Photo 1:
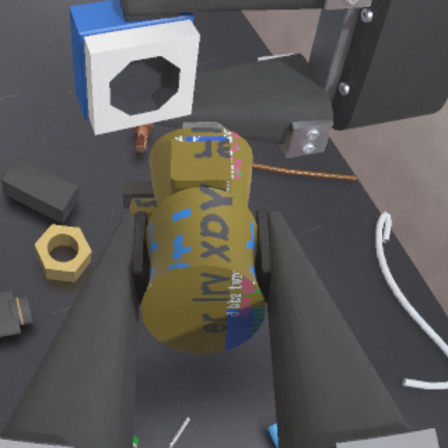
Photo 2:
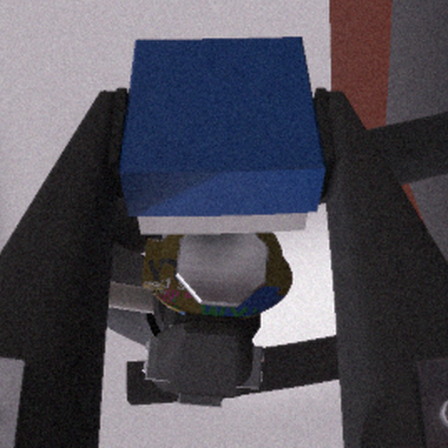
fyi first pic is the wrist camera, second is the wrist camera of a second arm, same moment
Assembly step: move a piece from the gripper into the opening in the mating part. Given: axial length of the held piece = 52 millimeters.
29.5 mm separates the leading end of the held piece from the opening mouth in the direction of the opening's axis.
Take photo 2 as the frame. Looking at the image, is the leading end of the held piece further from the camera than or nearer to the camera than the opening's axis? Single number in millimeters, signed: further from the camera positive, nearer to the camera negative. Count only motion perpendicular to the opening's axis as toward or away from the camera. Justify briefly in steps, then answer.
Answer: Photo 2: leading end at (222, 260), opening at (221, 170)
Photo 1: leading end at (201, 149), opening at (145, 86)
Let g be the gap along the axis, d the offset away from photo 2's camera, and s the offset to the right in photo 2
s ≈ 0.2 mm
In photo 2 it looks 23.5 mm out along the axis: 0.61 g - 0.79 d = 23.5
In photo 1 it looks 6.5 mm across the axis (right is positive): -0.95 d - 0.33 s = 6.5
Solving: g = 29.6 mm, d = -6.9 mm
Answer: -6.9
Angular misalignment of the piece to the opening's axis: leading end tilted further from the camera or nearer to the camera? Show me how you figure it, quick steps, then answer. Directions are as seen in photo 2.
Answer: Leading end at (222, 260)
50 mm back along its center line: (216, 280)
If it were straight, that would be at (223, 335)
The difference has a component of 50.5 px further from the camera
At about 2.71 px/mm, that's 50.5 / 2.71 = 18.6 mm
Its rear end leans asin(18.6 / 50) = 22° that way, so its leading end points nearer to the camera
Answer: Nearer
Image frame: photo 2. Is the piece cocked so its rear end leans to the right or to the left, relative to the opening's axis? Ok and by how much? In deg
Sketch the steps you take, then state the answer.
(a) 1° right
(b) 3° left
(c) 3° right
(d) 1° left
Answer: Leading end at (222, 260)
50 mm back along its center line: (216, 280)
If it were straight, that would be at (223, 335)
The difference has a component of 6.9 px to the left
At about 3.18 px/mm, that's 6.9 / 3.18 = 2.2 mm
Its rear end leans asin(2.2 / 50) = 3° that way, so its leading end points to the right
Answer: b
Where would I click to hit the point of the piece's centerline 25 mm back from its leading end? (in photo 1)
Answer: (201, 221)
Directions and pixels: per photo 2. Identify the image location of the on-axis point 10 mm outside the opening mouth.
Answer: (221, 195)
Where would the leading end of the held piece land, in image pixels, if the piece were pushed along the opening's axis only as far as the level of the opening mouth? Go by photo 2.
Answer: (222, 195)
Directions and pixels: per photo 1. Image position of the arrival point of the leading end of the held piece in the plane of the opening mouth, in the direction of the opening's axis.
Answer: (166, 83)
